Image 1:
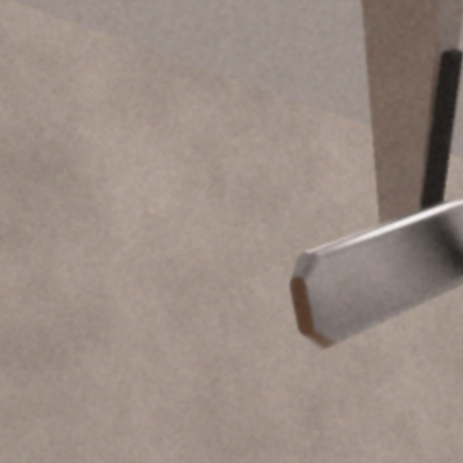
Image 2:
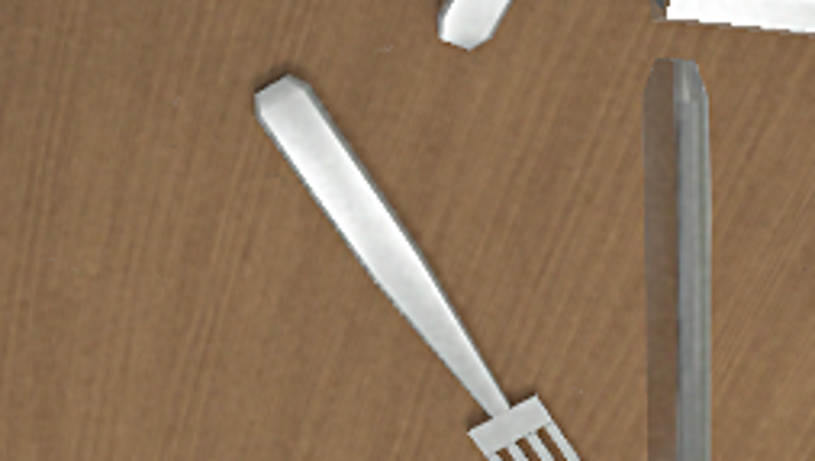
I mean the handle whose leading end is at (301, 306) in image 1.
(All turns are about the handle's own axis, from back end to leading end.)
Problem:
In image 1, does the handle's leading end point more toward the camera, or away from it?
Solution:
Toward

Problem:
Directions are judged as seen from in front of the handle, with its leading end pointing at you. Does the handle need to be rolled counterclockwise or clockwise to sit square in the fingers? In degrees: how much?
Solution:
Clockwise, 19 degrees

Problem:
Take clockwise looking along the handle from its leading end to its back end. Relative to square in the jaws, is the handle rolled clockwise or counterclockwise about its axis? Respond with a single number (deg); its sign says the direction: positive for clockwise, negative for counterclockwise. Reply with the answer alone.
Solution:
-19

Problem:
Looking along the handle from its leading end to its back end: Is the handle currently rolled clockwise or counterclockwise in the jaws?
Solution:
Counterclockwise
